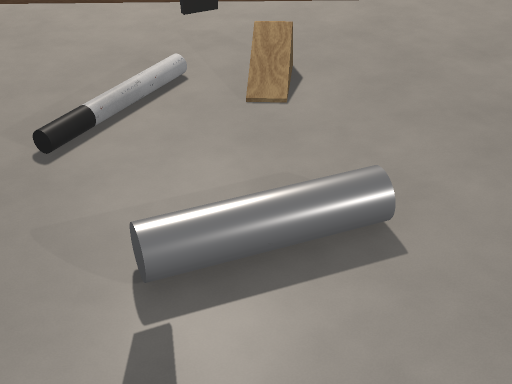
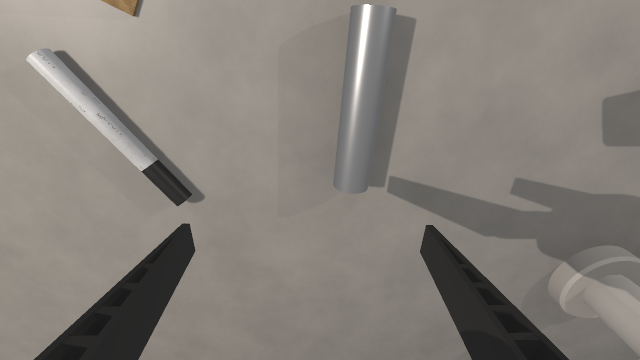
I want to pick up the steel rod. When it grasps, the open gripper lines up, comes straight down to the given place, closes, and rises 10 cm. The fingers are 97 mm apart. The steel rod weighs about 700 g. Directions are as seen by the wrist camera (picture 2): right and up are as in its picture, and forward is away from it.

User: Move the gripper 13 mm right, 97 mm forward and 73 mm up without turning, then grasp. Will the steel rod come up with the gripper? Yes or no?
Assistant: Yes

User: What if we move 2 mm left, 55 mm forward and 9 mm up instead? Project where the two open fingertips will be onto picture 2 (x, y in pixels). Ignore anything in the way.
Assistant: (230, 203) and (387, 205)

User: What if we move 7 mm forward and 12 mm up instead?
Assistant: (199, 206) and (417, 208)
